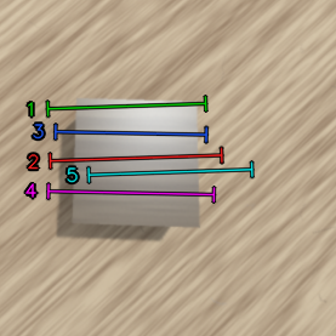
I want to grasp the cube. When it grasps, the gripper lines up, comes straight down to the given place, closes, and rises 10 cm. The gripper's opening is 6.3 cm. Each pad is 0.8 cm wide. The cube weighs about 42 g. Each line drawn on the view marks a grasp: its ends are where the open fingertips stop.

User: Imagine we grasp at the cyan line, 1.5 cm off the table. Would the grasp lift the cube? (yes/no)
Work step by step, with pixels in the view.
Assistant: Open fingertips: (88, 174) and (252, 169)
Way in: a finger hits the cube at (81, 185).
Answer: no
